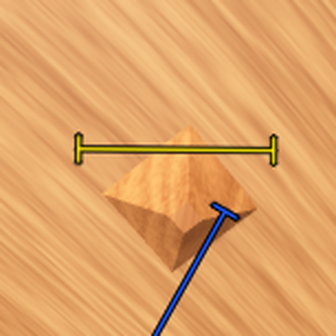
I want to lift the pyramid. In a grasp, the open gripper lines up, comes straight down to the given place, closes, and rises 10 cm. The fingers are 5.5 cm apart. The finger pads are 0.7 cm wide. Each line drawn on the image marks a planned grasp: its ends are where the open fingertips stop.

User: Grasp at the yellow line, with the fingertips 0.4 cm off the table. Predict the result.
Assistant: It slips out of the fingers as they lift.
